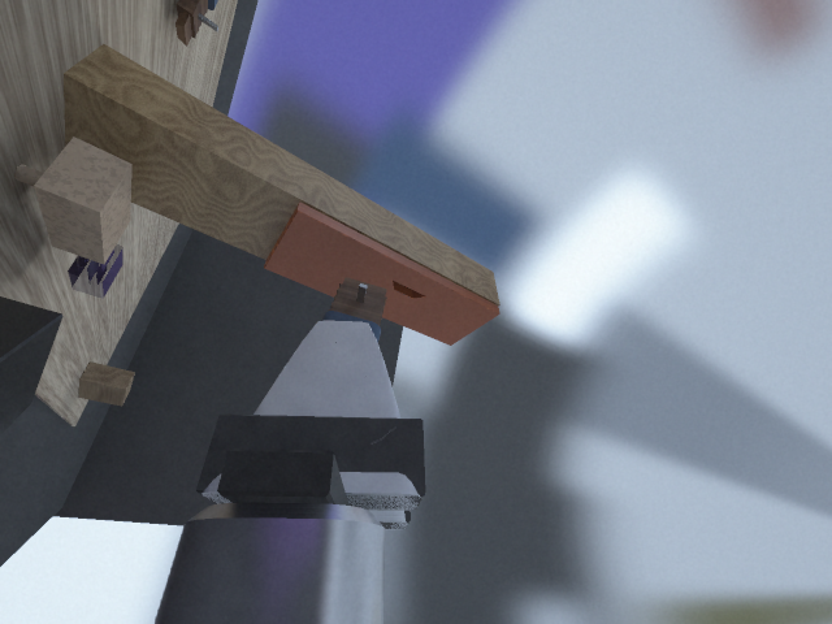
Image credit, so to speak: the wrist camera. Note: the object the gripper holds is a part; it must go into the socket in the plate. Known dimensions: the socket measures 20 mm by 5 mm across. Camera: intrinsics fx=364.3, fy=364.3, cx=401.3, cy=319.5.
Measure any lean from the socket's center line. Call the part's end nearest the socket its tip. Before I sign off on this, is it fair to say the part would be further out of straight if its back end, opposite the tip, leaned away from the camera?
No

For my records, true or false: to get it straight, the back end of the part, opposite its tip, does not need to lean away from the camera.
False

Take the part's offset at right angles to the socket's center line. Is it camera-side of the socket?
Yes.

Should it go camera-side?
No.

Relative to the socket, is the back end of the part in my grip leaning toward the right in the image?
No

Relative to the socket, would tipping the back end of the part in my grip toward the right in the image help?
Yes

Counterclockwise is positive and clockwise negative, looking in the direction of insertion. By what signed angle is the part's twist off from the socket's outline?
+23°

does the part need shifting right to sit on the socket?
yes
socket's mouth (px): (406, 291)
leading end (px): (365, 286)
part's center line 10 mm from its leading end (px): (360, 302)
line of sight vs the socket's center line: 49°
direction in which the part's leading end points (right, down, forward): [0.16, -0.73, 0.67]
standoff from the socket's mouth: 15 mm
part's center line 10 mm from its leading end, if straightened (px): (364, 304)
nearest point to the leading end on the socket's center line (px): (406, 316)
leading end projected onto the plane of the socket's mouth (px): (367, 260)
